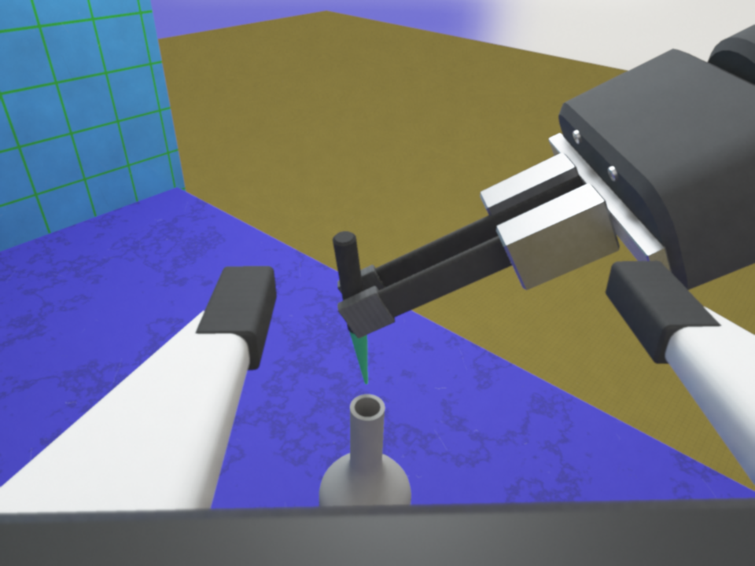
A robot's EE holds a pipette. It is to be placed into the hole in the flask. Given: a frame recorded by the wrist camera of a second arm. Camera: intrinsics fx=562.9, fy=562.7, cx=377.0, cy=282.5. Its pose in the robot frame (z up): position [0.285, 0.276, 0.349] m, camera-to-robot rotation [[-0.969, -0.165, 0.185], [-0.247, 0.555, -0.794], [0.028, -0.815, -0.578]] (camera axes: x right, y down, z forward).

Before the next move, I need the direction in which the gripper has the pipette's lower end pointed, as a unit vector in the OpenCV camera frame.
[0.08, 0.75, 0.66]
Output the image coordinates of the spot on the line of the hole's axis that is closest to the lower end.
(367, 406)
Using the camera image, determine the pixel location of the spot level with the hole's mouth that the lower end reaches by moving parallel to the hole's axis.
(366, 383)
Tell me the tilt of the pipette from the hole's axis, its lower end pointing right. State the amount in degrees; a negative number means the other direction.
6.3
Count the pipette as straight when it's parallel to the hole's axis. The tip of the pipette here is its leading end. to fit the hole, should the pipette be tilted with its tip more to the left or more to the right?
left
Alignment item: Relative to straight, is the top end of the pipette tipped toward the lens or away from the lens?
The top end is tipped 6.0° toward the lens.
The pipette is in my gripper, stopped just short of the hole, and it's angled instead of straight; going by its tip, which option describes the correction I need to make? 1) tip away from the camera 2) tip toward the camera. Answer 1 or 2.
2
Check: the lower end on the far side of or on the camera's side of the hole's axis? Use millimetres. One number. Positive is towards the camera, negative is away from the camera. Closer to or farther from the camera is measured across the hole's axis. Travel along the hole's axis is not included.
-15.0
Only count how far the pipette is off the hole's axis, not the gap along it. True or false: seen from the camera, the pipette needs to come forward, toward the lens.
True
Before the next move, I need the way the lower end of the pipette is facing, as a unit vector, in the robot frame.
[-0.08, -0.13, -0.99]
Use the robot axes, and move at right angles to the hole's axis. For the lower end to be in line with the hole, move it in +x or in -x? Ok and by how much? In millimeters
-x, 4.5 mm
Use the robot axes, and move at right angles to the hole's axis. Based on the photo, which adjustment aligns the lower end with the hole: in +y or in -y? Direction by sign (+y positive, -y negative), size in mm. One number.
14.3
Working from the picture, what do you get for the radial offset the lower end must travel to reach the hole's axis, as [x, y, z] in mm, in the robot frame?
[-4.5, 14.3, 0.0]
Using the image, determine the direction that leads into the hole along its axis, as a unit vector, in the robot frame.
[0.00, 0.00, -1.00]
